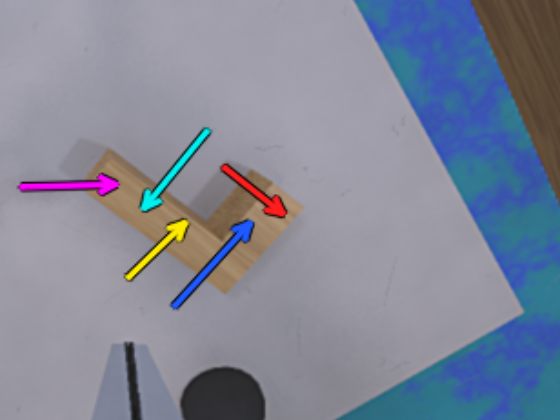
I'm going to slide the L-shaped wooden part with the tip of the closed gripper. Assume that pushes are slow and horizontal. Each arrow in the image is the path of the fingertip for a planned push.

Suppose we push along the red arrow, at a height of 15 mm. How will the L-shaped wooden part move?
It slides, and turns clockwise by about 35° (seen from above).
